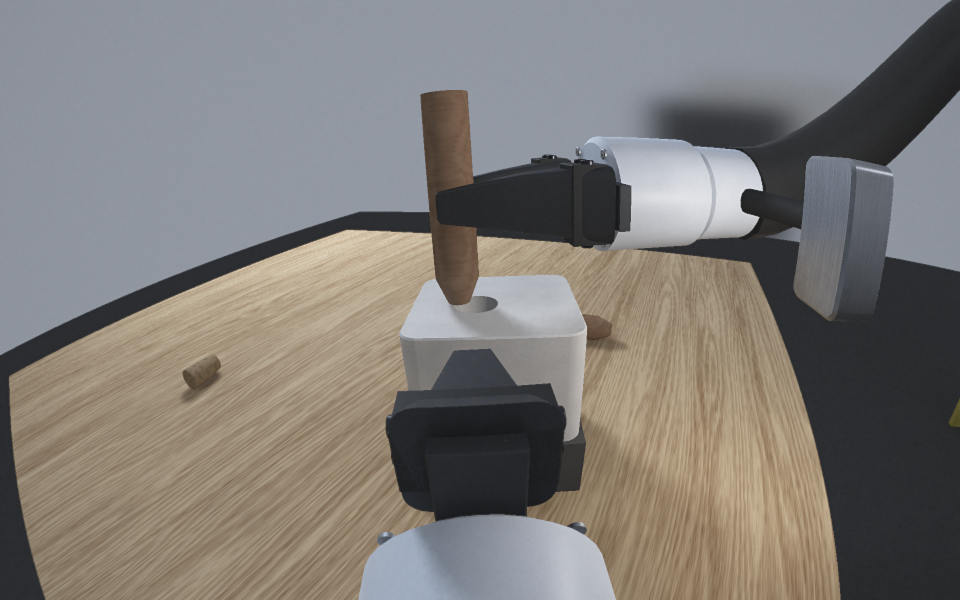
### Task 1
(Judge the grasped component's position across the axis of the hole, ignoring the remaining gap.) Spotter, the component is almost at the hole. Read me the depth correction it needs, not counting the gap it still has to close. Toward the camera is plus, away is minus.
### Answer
+5.6 mm
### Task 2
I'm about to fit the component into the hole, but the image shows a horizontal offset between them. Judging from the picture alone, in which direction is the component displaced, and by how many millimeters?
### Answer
Left, 8.5 mm.
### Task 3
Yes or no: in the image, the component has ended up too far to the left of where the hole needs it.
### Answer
Yes
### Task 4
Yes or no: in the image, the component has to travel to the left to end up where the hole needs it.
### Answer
No
